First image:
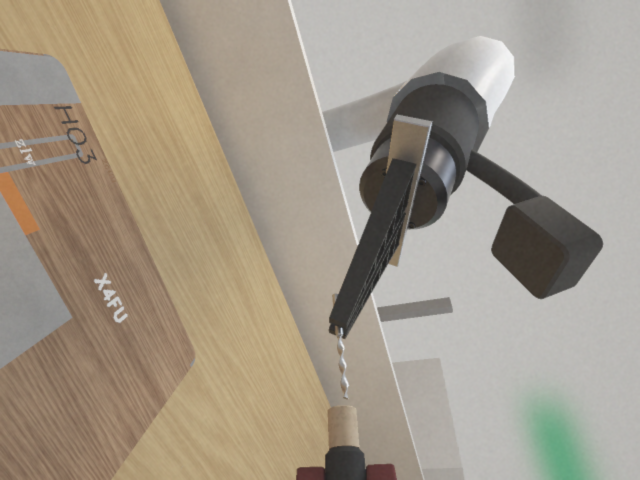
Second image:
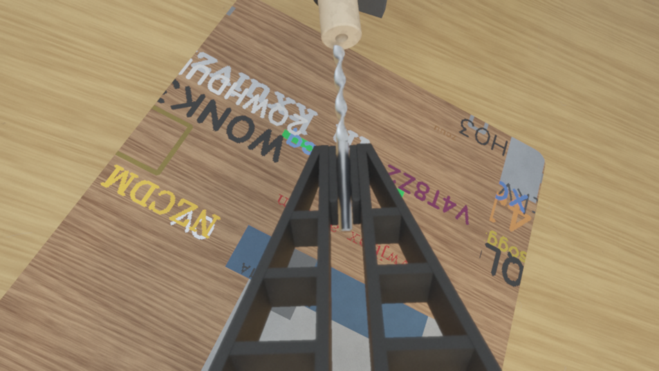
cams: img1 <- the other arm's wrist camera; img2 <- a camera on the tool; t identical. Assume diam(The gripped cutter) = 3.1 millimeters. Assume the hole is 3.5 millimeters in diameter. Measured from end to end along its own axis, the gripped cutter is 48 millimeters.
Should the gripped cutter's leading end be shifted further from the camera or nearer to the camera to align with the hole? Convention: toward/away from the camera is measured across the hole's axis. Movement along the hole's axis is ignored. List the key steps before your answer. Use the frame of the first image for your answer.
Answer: The first image: leading end at (345, 398), hole at (341, 409)
The second image: leading end at (338, 47), hole at (341, 38)
Let g be the gap along the axis, d the offset away from the first image's camera, and s the offset to the right in the first image
s ≈ 1.8 mm
In the first image it looks 3.8 mm out along the axis: 0.96 g - 0.26 d = 3.8
In the second image it looks -1.1 mm across the axis (right is positive): -0.99 d + 0.11 s = -1.1
Solving: g = 4.3 mm, d = 1.3 mm
Answer: nearer
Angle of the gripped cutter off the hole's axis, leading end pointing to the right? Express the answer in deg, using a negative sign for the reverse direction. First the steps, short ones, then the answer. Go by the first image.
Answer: Leading end at (345, 398)
30 mm back along its center line: (338, 328)
If it were straight, that would be at (340, 326)
The difference has a component of 2.4 px to the left
At about 2.27 px/mm, that's 2.4 / 2.27 = 1.1 mm
Its rear end leans asin(1.1 / 30) = 2° that way, so its leading end points to the right
Answer: 2
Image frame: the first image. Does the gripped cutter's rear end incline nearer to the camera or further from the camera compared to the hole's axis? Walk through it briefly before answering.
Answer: Leading end at (345, 398)
30 mm back along its center line: (338, 328)
If it were straight, that would be at (340, 326)
The difference has a component of 1.8 px further from the camera
At about 1.05 px/mm, that's 1.8 / 1.05 = 1.7 mm
Its rear end leans asin(1.7 / 30) = 3° that way, so its leading end points nearer to the camera
Answer: further
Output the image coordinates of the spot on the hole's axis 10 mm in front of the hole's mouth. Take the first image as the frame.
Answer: (340, 382)
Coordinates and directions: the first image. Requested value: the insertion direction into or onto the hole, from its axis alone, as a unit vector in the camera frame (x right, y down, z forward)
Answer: [0.02, 0.76, -0.65]
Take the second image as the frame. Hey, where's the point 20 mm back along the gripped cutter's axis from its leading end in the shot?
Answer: (341, 118)
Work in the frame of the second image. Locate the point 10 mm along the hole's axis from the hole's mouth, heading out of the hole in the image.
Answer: (345, 70)
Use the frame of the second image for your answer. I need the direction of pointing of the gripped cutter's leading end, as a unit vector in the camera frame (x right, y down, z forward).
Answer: [-0.03, -0.95, 0.30]
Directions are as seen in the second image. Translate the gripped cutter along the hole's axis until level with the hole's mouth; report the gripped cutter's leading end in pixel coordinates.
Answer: (337, 33)
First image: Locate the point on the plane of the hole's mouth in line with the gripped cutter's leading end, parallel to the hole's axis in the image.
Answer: (346, 410)
